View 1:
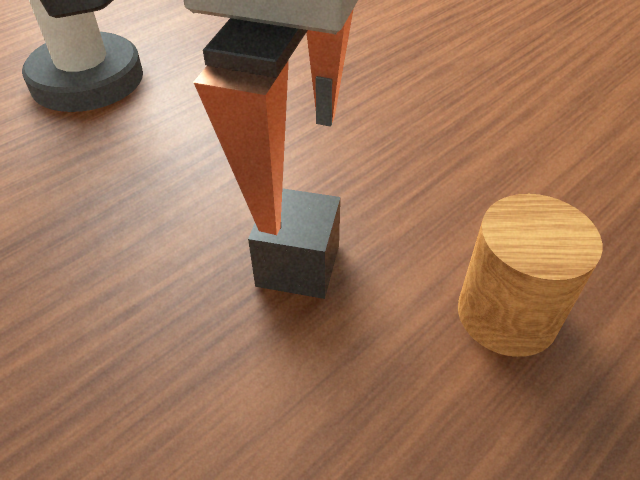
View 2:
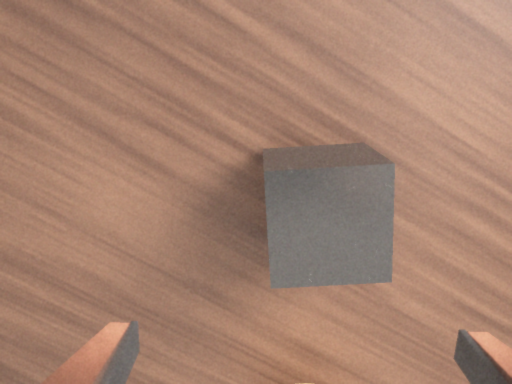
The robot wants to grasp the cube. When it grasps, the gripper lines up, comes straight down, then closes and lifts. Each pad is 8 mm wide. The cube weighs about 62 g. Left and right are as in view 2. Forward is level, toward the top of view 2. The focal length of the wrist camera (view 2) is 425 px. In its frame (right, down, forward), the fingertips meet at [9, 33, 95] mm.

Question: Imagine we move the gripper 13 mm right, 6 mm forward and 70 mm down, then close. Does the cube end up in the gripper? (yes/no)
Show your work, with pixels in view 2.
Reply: Open fingertips: [222, 211] and [409, 216]
Their height above the table: 18 mm
Way in: clear.
The fingers overlap it by 23 mm from their tips.
Width at the pads: 41 mm
Once gripped, the pads press on it about 5° from head-on.
Weight: about 62 g
Center of mass: [321, 209], 3 mm horizontally from the middle of where it's gripped
The pads can hold that.
Answer: yes
